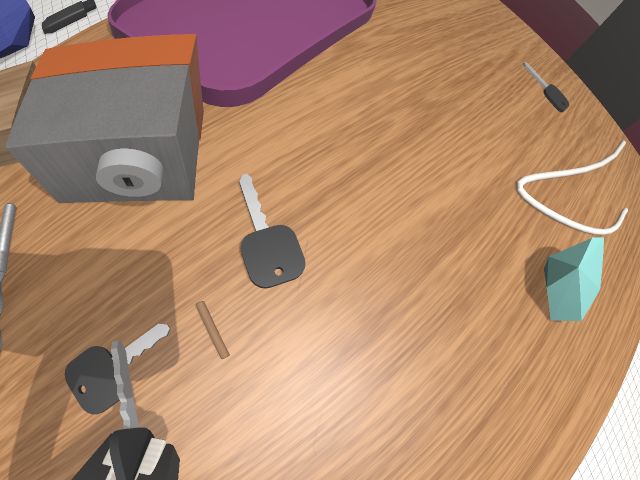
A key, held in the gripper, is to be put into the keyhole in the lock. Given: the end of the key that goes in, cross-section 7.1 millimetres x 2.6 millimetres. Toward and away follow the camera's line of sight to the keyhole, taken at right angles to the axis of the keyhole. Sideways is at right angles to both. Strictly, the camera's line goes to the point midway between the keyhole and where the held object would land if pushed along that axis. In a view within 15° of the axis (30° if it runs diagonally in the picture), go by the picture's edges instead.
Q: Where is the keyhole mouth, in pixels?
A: (128, 181)
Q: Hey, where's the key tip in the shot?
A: (116, 341)
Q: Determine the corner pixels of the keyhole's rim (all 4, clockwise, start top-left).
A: (121, 177), (129, 177), (134, 186), (127, 186)
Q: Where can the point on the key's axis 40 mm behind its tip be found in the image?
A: (137, 456)
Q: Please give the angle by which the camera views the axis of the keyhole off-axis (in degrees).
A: 64°
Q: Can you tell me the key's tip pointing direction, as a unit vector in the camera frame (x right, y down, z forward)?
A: [-0.28, -0.87, 0.41]
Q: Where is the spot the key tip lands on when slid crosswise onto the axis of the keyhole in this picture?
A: (115, 341)
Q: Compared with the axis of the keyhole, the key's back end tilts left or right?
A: Right
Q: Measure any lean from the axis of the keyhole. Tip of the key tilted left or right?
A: Left
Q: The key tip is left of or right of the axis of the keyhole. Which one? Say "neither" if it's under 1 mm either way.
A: neither
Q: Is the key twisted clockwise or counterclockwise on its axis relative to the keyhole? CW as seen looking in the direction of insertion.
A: Counterclockwise
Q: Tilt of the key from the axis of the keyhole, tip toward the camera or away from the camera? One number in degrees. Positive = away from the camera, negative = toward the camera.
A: 13
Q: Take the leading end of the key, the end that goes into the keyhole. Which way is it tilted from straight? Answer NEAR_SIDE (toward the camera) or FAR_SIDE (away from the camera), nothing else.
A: FAR_SIDE
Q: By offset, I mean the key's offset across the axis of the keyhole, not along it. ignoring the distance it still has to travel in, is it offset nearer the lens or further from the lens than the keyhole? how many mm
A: nearer the lens, 1.6 mm
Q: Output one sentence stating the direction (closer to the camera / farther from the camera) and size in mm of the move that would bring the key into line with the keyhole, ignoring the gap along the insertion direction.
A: Move it 1.6 mm farther from the camera.
